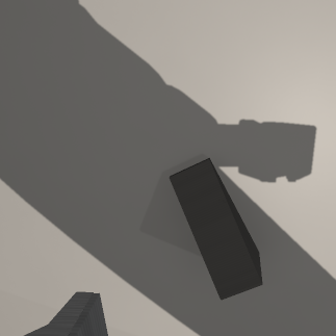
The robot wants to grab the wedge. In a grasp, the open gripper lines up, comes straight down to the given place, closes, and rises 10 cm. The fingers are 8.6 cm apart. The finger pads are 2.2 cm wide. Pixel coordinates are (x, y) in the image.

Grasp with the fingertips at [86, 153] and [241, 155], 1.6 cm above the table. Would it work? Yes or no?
No
